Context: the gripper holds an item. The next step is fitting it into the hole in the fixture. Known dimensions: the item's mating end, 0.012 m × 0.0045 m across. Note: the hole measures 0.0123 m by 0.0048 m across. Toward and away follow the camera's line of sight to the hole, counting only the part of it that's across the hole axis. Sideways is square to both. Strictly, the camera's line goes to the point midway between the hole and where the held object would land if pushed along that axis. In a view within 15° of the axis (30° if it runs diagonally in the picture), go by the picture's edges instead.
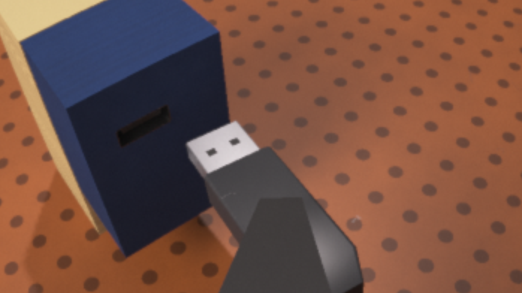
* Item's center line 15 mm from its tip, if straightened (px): (253, 183)
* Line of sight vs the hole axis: 47.5 deg
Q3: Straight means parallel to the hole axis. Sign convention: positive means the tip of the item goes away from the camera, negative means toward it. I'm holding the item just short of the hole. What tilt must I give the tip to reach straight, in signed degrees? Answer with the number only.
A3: -7.0
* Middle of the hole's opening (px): (144, 125)
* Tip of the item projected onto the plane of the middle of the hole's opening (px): (187, 111)
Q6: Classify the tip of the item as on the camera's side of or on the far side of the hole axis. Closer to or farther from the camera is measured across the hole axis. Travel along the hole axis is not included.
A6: Far side
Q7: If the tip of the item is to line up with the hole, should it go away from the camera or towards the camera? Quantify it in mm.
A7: Towards, 6.0 mm
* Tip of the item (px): (212, 139)
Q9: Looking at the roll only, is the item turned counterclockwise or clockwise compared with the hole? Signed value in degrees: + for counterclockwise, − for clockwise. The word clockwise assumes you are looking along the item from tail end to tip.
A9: 0.0
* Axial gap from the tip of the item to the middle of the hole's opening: 10.3 mm
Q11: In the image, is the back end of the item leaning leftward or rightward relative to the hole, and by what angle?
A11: Leftward, 4.2°
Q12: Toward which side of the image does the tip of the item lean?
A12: Right
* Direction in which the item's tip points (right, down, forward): [-0.51, -0.62, 0.60]
